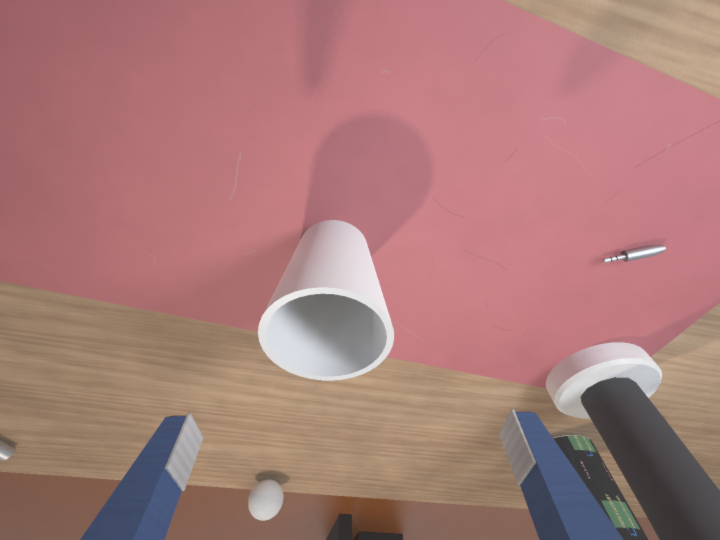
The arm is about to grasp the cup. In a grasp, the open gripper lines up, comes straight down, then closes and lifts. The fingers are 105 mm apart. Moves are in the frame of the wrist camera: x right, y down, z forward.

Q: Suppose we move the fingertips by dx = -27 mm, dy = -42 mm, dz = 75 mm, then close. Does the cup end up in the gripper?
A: Yes

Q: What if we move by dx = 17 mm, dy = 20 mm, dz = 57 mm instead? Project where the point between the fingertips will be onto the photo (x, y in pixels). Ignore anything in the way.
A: (388, 411)

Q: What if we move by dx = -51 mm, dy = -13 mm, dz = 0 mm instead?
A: (202, 386)

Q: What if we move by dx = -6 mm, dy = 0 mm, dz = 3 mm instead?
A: (335, 418)

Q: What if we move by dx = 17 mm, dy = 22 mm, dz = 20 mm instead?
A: (396, 456)
